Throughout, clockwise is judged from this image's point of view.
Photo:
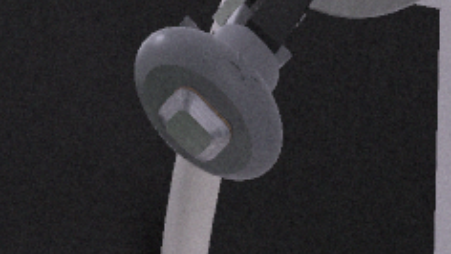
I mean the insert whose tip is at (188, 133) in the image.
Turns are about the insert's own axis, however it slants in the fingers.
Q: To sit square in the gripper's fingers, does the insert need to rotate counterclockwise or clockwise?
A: Counterclockwise
